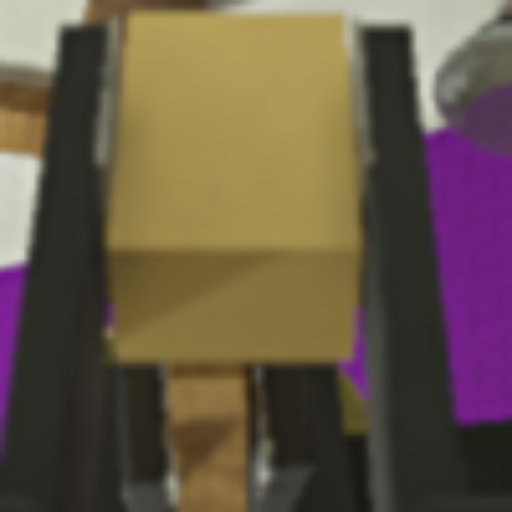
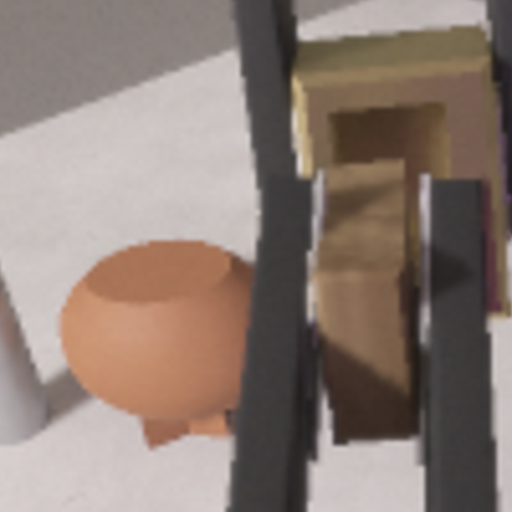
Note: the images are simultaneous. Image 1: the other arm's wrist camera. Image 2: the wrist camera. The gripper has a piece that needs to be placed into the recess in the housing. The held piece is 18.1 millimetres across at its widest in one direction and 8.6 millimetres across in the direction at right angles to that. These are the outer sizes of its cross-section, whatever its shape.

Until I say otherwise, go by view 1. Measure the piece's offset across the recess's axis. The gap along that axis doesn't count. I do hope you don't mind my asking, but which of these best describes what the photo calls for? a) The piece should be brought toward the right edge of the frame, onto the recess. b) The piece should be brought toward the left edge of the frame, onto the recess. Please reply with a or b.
a
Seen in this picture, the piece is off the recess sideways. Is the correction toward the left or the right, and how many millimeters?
Toward the right, 2 mm
